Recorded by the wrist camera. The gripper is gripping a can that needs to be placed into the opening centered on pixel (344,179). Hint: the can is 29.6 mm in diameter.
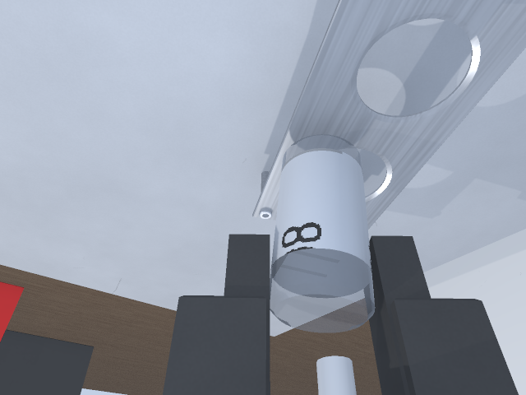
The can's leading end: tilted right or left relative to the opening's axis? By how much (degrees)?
5.0° right

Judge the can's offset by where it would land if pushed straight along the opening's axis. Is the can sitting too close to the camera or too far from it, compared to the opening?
Too close

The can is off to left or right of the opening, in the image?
Left

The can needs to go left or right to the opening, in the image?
Right

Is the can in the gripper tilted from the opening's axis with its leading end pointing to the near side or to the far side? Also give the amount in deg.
2.7° to the far side

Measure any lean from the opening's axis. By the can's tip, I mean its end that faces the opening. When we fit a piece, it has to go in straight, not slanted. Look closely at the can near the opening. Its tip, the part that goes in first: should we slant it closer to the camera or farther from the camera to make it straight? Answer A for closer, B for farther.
A
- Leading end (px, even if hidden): (321, 161)
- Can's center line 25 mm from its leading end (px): (320, 212)
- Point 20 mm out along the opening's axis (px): (350, 216)
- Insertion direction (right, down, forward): [0.01, -0.78, 0.63]
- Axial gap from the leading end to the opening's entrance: 9.1 mm
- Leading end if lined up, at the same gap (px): (347, 195)
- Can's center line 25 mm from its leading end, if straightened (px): (327, 213)
